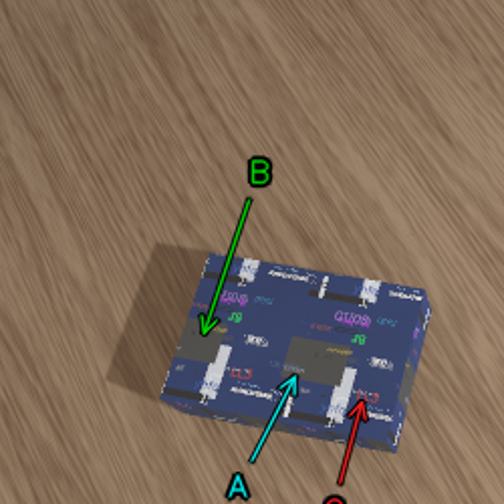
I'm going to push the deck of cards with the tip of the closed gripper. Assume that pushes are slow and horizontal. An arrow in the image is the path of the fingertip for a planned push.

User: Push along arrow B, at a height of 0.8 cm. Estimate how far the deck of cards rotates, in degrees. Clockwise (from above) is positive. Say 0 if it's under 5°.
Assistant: -38
